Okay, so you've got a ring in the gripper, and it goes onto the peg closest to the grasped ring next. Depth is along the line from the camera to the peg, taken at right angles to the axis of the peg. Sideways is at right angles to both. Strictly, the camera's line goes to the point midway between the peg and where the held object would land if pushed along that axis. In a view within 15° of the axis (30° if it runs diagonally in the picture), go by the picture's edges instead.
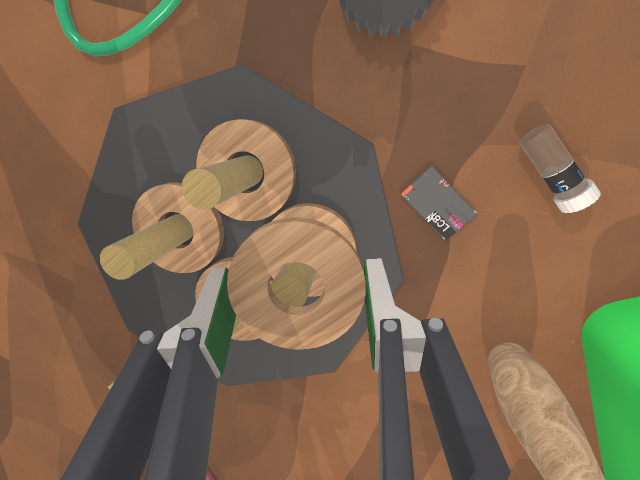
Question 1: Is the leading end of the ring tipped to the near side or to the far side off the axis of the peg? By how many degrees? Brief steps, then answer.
If it were straight, the ring would be seen about 28° from end-on
It's seen about 24° from end-on
Its back end leans 28 - 24 = 4° to the near side, so its leading end points to the far side
Final answer: Far side, 4 degrees

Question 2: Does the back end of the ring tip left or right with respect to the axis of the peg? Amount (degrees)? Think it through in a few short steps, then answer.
Leading end at [297, 281]
10 mm back along its center line: [295, 291]
If it were straight, that would be at [292, 292]
The difference has a component of 2.0 px right
At about 2.45 px/mm, that's 2.0 / 2.45 = 0.8 mm
Its back end leans asin(0.8 / 10) = 5° that way, so its leading end points left
Final answer: Right, 5 degrees

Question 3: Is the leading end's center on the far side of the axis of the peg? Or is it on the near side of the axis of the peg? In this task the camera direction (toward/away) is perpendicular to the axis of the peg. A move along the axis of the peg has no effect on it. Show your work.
Leading end at [297, 281], peg at [287, 293]
Gap along the axis ≈ 5.5 mm
Pushed straight on, it lands at [300, 276]
Its miss has a component of 20.8 px to the near side
Scale that way ≈ 1.96 px/mm
Offset = 20.8 / 1.96 = 10.6 mm
Final answer: Near side

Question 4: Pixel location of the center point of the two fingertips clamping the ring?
[298, 280]

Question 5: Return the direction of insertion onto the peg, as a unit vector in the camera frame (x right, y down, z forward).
[0.14, -0.31, 0.94]
